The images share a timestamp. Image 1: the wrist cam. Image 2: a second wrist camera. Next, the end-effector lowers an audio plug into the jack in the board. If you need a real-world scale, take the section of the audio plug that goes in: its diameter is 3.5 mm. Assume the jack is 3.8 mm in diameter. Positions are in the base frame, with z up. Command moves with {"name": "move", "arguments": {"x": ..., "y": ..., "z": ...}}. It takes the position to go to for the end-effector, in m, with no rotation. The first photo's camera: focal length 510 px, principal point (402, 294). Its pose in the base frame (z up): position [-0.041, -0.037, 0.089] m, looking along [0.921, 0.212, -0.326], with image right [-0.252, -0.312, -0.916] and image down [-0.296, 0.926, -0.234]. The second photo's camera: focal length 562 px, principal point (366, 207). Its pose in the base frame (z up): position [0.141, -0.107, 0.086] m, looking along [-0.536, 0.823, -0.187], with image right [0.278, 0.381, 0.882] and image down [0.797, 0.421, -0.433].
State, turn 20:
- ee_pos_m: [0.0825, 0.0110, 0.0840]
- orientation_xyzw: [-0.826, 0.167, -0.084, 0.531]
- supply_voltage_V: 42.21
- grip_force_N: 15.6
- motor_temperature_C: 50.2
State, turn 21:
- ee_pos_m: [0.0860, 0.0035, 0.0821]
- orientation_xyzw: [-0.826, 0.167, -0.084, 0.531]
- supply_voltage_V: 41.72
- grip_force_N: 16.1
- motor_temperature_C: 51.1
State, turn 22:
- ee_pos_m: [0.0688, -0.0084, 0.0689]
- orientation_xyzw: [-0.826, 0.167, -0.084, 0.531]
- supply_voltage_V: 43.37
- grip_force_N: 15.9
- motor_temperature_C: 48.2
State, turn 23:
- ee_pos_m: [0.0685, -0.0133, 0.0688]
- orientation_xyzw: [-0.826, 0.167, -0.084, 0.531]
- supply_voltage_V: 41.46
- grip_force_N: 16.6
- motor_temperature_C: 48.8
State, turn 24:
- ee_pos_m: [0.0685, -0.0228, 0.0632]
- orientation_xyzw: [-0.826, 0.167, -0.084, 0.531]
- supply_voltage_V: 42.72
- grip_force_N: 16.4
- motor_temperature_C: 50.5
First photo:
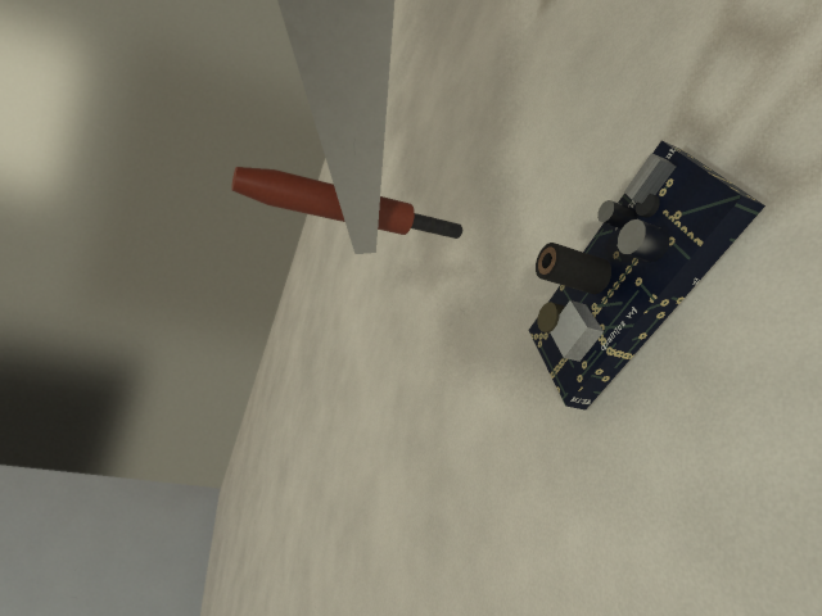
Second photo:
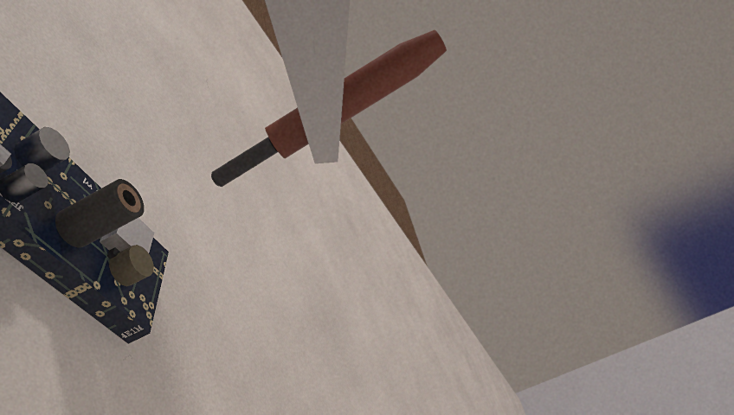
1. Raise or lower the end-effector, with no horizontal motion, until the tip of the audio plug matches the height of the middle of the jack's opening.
{"name": "move", "arguments": {"x": 0.0685, "y": -0.0228, "z": 0.0429}}

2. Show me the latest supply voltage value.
42.72 V

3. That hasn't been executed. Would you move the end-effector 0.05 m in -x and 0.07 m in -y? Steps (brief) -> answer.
Now at [0.0685, -0.0228, 0.0632]
Move by [-0.0500, -0.0700, 0.0000]
x: 0.0685 - 0.0500 = 0.0185
y: -0.0228 - 0.0700 = -0.0928
z: 0.0632 + 0.0000 = 0.0632
So: {"name": "move", "arguments": {"x": 0.0185, "y": -0.0928, "z": 0.0632}}

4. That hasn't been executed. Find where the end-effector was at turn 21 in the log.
[0.0860, 0.0035, 0.0821]
